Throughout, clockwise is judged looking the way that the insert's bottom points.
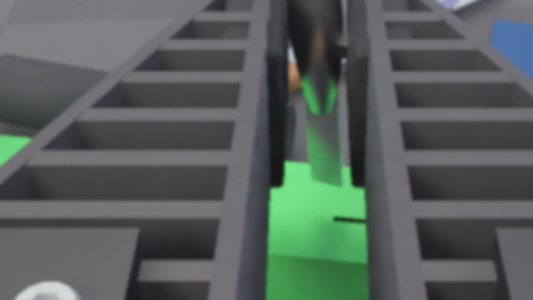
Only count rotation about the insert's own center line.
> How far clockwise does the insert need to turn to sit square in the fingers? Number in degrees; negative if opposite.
-22
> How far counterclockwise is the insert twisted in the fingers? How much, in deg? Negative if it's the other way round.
-22
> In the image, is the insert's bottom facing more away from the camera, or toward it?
Away
